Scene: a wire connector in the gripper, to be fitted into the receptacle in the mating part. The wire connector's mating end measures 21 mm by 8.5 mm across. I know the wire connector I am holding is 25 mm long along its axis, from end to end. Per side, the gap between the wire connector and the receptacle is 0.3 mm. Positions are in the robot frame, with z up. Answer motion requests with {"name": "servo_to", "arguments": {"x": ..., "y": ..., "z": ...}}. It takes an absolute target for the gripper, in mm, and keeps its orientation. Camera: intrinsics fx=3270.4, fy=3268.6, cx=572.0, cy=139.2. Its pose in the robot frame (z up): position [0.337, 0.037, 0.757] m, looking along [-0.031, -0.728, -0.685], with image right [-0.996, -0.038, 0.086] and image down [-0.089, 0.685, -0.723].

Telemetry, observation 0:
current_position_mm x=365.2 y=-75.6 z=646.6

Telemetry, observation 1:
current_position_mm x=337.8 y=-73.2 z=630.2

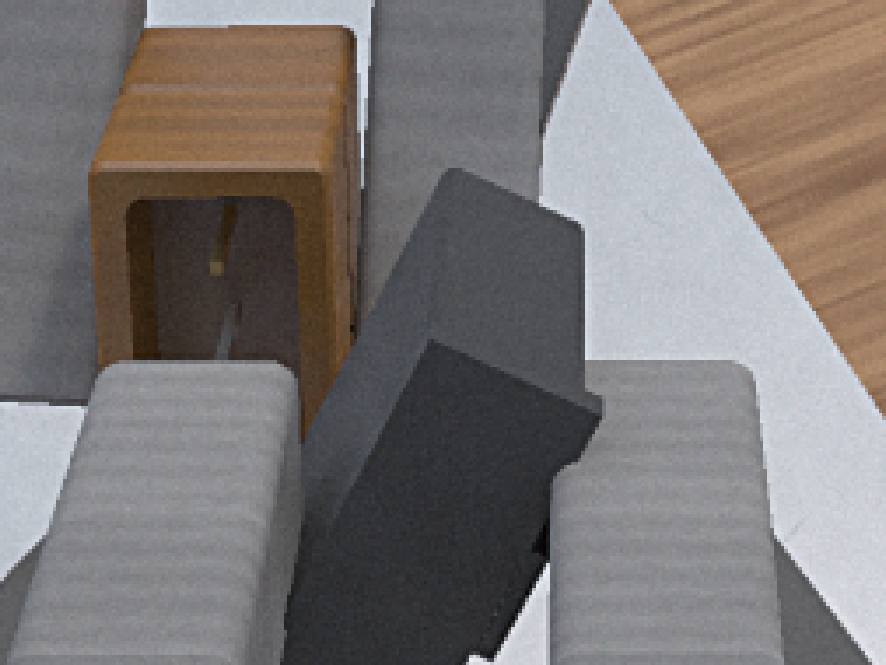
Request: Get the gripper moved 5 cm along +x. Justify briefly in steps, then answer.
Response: Now at x=337.8 y=-73.2 z=630.2
Move by x=50.0 y=0.0 z=0.0
x: 337.8 + 50.0 = 387.8
y: -73.2 + 0.0 = -73.2
z: 630.2 + 0.0 = 630.2
Answer: {"name": "servo_to", "arguments": {"x": 387.8, "y": -73.2, "z": 630.2}}
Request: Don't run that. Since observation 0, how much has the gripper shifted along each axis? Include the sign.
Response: x=-27.4 y=2.4 z=-16.4
